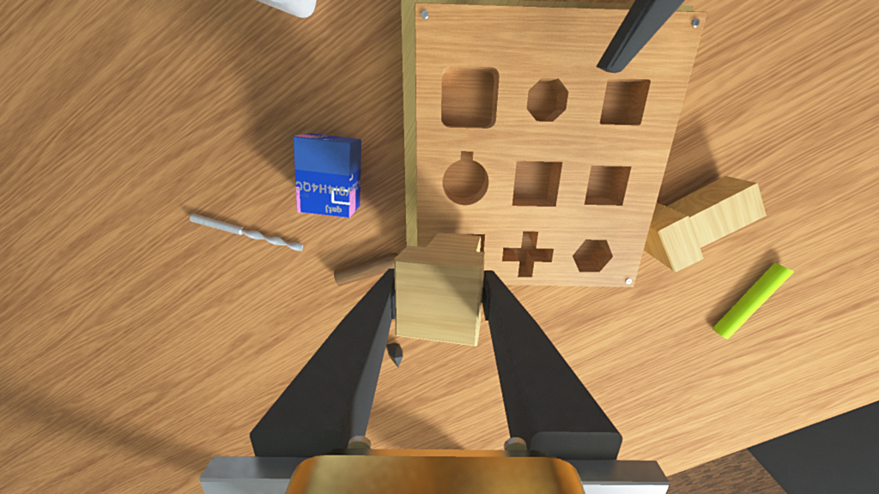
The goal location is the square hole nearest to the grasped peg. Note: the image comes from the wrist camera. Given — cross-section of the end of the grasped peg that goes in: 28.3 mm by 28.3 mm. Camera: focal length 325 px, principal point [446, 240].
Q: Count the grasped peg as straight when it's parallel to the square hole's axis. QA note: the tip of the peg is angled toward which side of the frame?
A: Right
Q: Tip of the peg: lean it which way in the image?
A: Left
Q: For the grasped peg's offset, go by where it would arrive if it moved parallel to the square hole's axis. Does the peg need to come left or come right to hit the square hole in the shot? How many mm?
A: Right, 2.8 mm
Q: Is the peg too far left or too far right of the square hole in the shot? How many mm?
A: Left, 2.8 mm
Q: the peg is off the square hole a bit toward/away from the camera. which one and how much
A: toward, 3.5 mm
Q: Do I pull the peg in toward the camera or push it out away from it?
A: Push it out away from the camera, 3.5 mm.
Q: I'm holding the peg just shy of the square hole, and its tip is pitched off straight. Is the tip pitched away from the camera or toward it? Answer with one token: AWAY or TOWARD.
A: AWAY
